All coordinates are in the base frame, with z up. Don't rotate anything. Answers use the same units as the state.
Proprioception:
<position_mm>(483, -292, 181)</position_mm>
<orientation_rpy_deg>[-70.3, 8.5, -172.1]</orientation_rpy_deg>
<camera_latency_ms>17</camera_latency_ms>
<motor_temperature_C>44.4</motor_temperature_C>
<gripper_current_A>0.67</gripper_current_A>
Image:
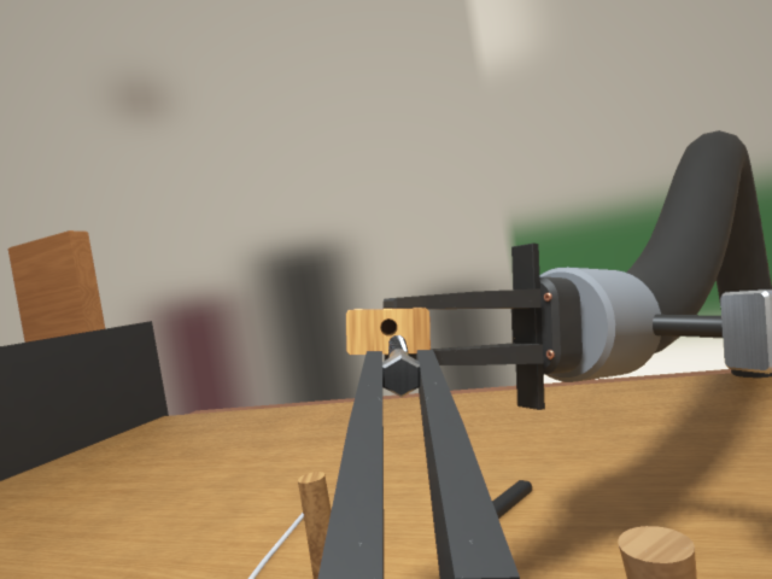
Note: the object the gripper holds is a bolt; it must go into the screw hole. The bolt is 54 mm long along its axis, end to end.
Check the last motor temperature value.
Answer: 44.4 C

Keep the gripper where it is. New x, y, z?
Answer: (483, -292, 181)
